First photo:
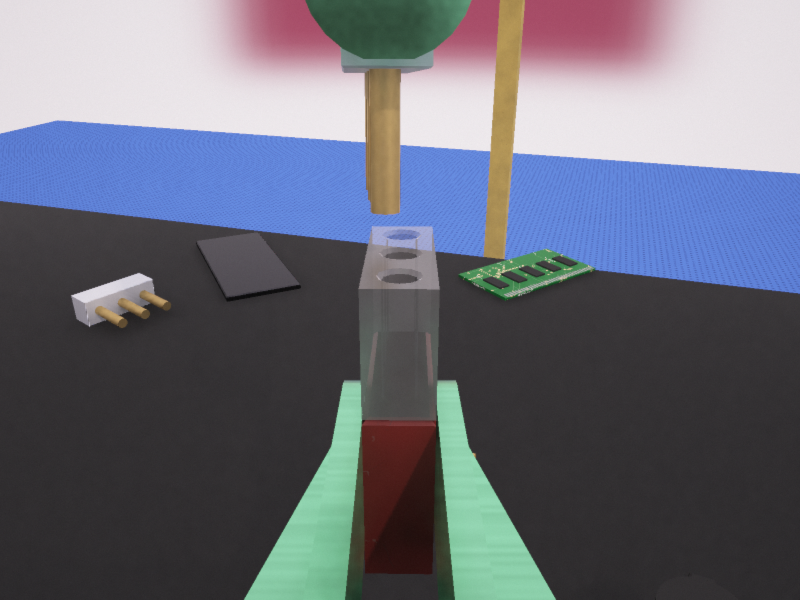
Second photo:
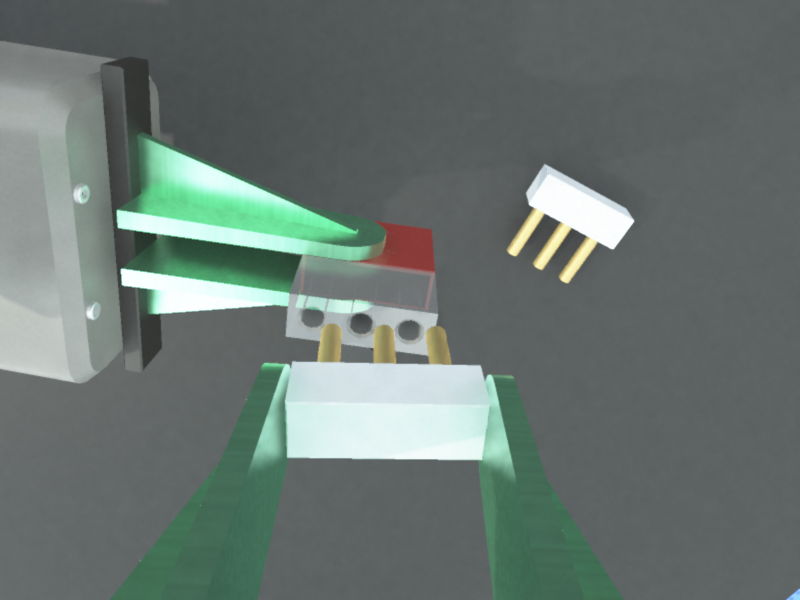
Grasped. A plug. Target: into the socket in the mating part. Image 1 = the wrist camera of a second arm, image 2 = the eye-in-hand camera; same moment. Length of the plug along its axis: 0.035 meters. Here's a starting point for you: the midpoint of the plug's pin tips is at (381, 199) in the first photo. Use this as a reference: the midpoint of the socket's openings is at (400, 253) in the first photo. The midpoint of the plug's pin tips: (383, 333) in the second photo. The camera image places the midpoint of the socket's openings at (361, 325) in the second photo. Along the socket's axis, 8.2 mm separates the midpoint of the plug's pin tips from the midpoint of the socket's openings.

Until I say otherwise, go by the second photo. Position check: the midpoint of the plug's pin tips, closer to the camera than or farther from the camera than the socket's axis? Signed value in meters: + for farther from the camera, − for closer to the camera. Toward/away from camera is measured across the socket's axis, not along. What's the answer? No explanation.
-0.003
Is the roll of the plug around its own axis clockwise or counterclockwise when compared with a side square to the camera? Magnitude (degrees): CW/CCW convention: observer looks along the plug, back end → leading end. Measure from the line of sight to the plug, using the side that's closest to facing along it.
4° clockwise
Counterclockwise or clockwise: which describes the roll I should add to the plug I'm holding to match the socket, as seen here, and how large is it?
Clockwise, 5°.
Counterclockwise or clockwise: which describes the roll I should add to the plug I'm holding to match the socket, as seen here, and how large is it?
Clockwise, 5°.
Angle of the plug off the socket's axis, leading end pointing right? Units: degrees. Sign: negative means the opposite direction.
-3
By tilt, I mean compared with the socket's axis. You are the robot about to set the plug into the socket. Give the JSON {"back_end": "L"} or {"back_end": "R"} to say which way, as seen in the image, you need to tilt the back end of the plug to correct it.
{"back_end": "L"}
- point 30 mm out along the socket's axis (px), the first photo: (401, 71)
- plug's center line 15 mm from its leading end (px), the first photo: (380, 112)
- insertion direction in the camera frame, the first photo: [0.00, 0.93, 0.36]
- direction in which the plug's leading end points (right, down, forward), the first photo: [0.00, 0.95, 0.31]
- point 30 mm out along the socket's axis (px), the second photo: (351, 400)
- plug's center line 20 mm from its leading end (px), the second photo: (385, 384)
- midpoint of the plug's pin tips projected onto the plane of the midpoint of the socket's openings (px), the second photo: (385, 315)
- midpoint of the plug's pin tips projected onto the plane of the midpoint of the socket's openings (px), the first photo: (381, 244)
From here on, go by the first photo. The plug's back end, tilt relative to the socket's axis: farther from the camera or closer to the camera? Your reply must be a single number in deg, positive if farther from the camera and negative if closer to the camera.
3
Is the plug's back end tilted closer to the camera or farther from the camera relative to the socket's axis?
farther
